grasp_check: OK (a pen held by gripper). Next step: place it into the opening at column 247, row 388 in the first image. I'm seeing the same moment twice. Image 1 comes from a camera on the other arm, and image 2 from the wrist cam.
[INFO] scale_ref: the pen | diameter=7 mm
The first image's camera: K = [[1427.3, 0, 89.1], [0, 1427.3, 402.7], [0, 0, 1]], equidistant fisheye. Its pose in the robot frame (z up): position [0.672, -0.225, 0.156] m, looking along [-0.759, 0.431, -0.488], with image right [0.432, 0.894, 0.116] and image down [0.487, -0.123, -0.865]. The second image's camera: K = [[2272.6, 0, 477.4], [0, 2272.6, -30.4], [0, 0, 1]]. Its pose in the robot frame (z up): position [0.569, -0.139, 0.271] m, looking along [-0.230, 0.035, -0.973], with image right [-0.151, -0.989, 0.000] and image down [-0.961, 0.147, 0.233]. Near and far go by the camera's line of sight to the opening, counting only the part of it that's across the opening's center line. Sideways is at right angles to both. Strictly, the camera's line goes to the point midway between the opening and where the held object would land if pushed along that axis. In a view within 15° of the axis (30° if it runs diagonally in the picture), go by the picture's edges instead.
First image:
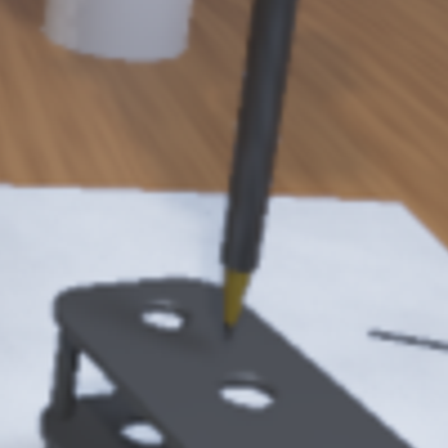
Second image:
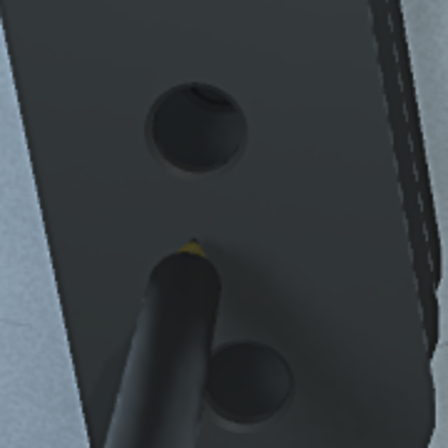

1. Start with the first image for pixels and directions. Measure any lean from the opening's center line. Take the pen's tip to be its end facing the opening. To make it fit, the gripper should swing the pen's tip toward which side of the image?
Left
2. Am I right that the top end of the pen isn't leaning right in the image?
Yes
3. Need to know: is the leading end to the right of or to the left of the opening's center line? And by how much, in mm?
4.8 mm left
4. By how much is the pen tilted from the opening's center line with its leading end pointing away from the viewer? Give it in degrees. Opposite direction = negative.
5
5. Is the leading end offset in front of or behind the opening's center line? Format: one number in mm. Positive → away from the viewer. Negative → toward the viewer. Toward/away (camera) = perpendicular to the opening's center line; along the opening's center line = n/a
9.5
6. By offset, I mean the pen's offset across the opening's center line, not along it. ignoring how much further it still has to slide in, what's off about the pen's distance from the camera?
it's too far
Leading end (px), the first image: (227, 340)
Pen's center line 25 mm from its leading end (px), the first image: (246, 209)
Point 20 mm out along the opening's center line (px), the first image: (268, 279)
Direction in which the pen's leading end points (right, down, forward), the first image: [-0.07, 0.83, 0.56]
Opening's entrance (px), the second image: (196, 132)
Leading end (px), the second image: (194, 241)
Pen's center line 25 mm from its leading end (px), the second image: (177, 319)
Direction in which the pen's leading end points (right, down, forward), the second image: [-0.06, -0.17, 0.98]
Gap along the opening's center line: 3.5 mm
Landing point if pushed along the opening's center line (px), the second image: (198, 229)
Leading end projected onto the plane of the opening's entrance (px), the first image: (224, 358)
